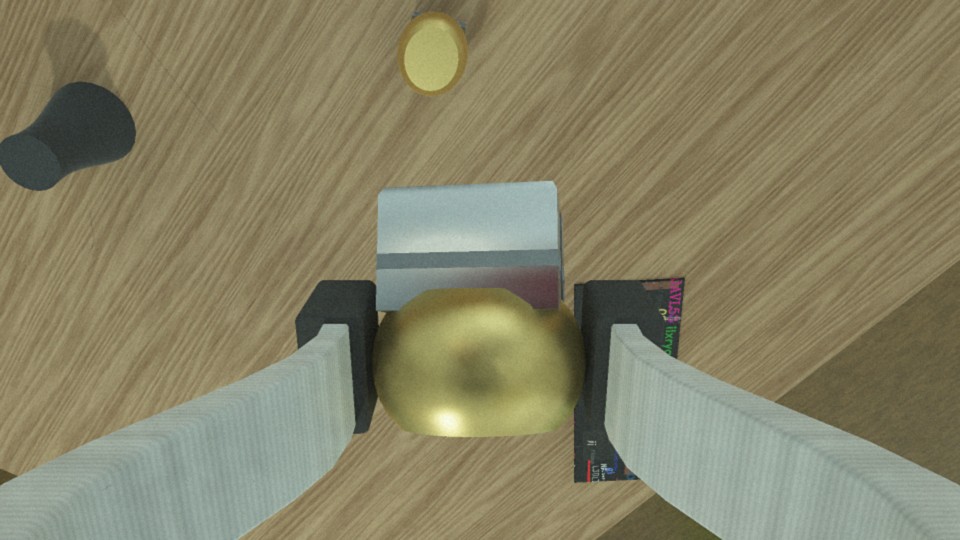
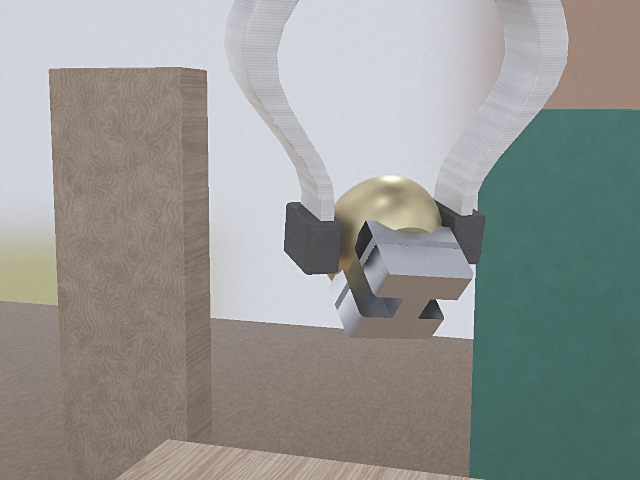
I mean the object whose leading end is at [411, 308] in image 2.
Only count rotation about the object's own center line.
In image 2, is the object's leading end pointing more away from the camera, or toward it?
toward

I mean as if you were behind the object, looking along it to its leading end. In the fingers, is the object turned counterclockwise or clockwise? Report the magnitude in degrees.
9° counterclockwise

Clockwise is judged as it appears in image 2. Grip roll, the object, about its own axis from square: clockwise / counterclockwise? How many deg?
9° clockwise

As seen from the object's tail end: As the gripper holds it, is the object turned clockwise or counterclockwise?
counterclockwise
